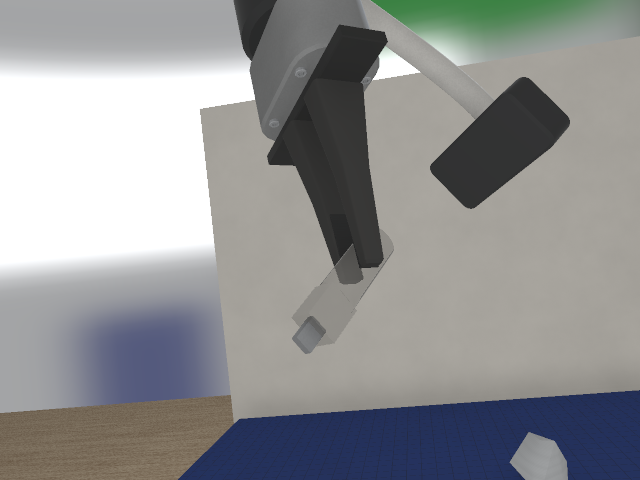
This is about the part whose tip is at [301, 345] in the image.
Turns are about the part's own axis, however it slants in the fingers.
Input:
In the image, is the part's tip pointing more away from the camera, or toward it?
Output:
Toward

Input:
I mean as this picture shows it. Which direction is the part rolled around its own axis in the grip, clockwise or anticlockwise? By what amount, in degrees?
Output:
17 degrees clockwise

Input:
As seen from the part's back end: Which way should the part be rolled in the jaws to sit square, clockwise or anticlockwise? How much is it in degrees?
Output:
17 degrees clockwise

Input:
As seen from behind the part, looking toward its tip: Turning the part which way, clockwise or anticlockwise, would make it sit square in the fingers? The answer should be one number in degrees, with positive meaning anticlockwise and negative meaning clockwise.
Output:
-17

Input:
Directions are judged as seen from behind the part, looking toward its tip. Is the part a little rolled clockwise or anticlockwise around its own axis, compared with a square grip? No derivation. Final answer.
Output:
Anticlockwise
